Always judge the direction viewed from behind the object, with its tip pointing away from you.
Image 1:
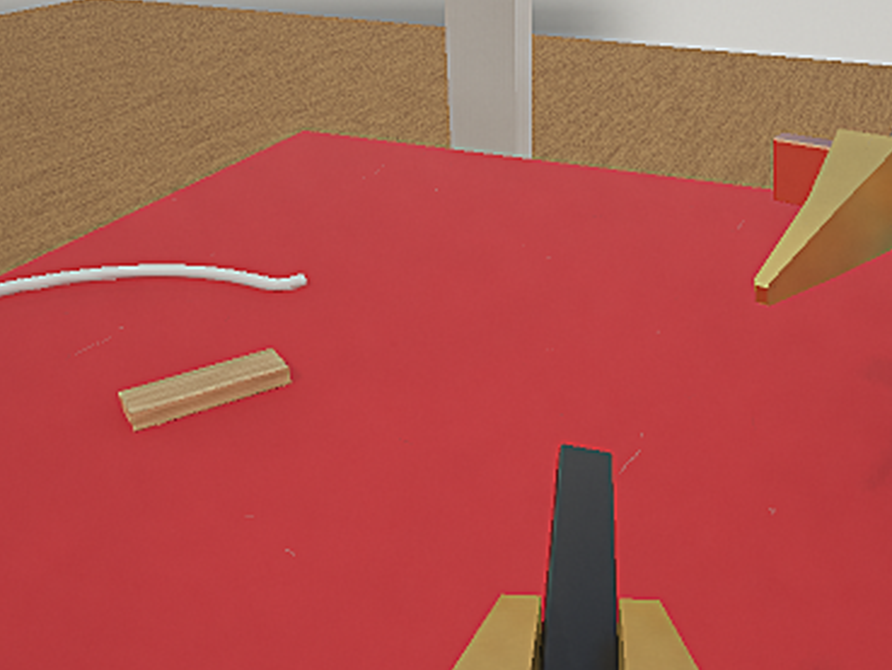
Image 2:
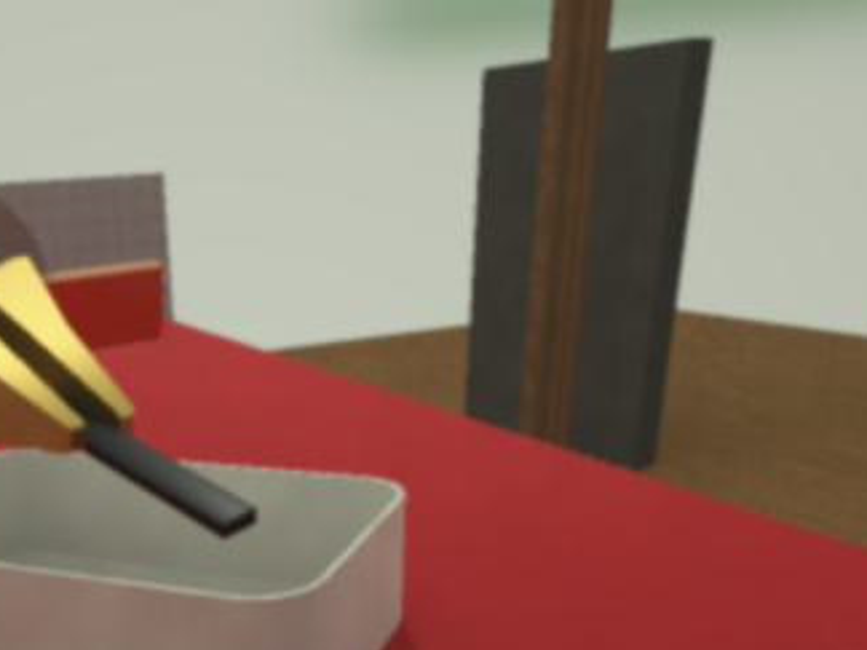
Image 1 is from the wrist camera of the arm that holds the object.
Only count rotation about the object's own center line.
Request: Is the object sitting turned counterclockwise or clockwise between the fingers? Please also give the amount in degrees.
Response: Clockwise, 10°
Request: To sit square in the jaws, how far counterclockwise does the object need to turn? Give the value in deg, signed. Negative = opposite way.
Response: 10
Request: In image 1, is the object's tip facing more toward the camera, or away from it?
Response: Away
